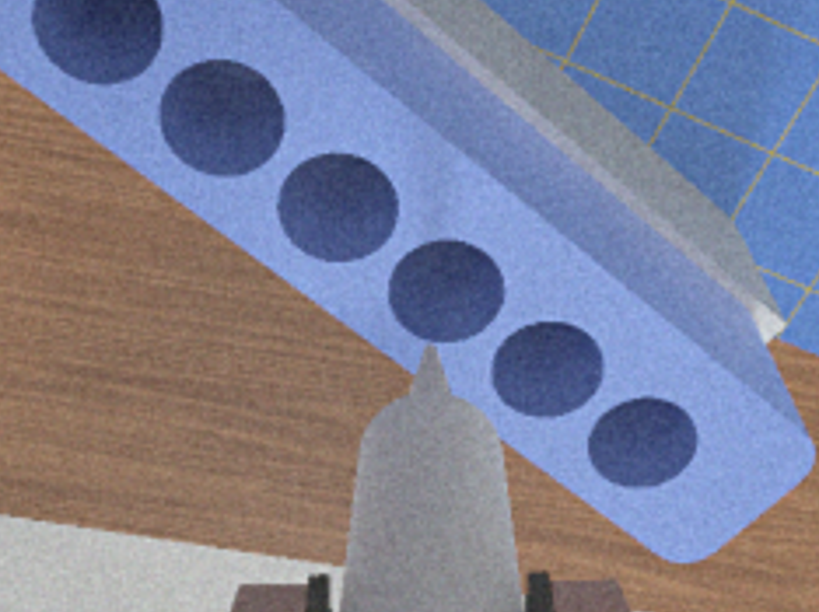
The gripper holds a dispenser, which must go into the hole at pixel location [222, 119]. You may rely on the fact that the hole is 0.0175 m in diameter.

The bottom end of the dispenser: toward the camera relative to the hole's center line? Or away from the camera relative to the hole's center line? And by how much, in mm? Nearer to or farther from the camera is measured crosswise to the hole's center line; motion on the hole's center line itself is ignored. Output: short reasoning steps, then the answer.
Leading end at (430, 349), hole at (222, 119)
Gap along the axis ≈ 4.4 mm
Pushed straight in, it lands at (429, 335)
Its miss has a component of 195.8 px away from the camera
Scale that way ≈ 6.19 px/mm
Offset = 195.8 / 6.19 = 31.6 mm
So: 31.6 mm away
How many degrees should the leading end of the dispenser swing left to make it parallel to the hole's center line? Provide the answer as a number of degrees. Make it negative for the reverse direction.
3
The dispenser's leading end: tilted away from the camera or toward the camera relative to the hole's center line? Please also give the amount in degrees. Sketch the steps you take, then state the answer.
If it were straight, the dispenser would be seen about 31° from end-on
It's seen about 18° from end-on
Its tail end leans 31 - 18 = 13° toward the camera, so its leading end points away from the camera
So: 13° away
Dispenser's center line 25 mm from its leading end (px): (430, 409)
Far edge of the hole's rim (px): (219, 176)
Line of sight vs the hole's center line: 22°
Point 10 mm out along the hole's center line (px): (214, 146)
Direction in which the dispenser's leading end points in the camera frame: [0.01, -0.26, 0.97]
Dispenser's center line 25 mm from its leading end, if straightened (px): (435, 447)
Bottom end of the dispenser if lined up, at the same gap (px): (218, 131)
